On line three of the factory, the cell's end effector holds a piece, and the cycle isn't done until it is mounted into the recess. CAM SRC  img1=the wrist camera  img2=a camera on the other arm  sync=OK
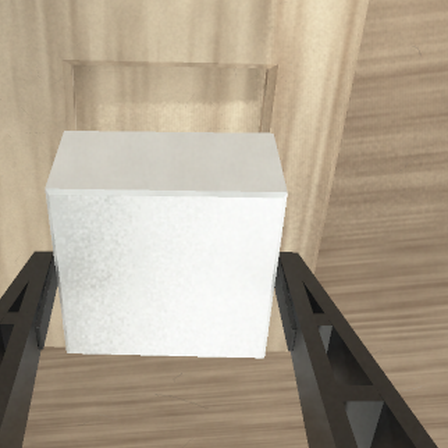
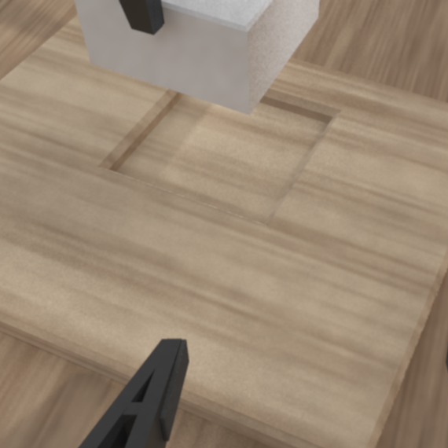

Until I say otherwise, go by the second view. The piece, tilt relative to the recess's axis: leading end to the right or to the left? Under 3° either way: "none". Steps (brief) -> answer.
Leading end at (209, 42)
10 mm back along its center line: (206, 7)
If it were straight, that would be at (206, 6)
The difference has a component of 0.7 px to the right
At about 3.94 px/mm, that's 0.7 / 3.94 = 0.2 mm
Its back end leans asin(0.2 / 10) = 1° that way, so its leading end points to the left
Answer: none
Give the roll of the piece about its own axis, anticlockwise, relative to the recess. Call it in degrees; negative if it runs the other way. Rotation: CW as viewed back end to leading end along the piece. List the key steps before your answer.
Across its leading end, its midline runs from (139, 20) to (283, 64)
Matched to the recess, that would run from (140, 19) to (282, 65)
So it's rolled about 1° anticlockwise
Answer: 1
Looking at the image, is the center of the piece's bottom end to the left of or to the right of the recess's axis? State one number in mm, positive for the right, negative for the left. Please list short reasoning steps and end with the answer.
Leading end at (209, 42), recess at (225, 137)
Gap along the axis ≈ 31.7 mm
Pushed straight in, it lands at (219, 135)
Its miss has a component of 5.5 px to the left
Scale that way ≈ 3.27 px/mm
Offset = 5.5 / 3.27 = 1.7 mm
Answer: -1.7
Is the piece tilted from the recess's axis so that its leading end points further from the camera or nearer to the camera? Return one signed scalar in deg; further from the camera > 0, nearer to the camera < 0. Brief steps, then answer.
Leading end at (209, 42)
10 mm back along its center line: (206, 7)
If it were straight, that would be at (206, 6)
The difference has a component of 0.8 px nearer to the camera
At about 2.17 px/mm, that's 0.8 / 2.17 = 0.4 mm
Its back end leans asin(0.4 / 10) = 2° that way, so its leading end points further from the camera
Answer: 2
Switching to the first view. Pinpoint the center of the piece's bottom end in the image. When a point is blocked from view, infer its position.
(167, 214)
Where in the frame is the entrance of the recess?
(167, 157)
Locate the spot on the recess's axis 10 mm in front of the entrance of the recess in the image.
(167, 175)
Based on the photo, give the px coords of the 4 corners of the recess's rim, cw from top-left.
(70, 67), (269, 71), (250, 233), (80, 230)
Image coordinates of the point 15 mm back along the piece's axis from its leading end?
(166, 255)
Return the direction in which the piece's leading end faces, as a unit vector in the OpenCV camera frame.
[0.04, -0.59, 0.81]
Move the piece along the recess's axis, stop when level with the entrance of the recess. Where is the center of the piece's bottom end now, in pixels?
(167, 151)
